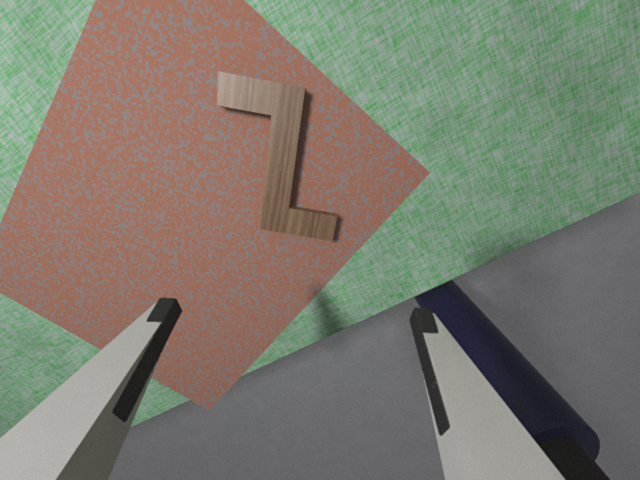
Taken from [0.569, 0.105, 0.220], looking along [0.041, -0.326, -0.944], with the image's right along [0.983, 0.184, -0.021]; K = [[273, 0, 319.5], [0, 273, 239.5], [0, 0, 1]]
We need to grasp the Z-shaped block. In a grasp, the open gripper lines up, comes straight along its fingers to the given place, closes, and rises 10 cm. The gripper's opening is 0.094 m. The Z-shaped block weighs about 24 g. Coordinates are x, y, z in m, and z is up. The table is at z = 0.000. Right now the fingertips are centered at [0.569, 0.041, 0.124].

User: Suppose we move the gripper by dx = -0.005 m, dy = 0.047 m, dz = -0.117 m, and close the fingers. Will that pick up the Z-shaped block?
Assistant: Yes.

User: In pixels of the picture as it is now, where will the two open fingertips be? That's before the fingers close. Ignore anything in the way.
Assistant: [252, 164] and [377, 169]

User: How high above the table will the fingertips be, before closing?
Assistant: 0.007 m
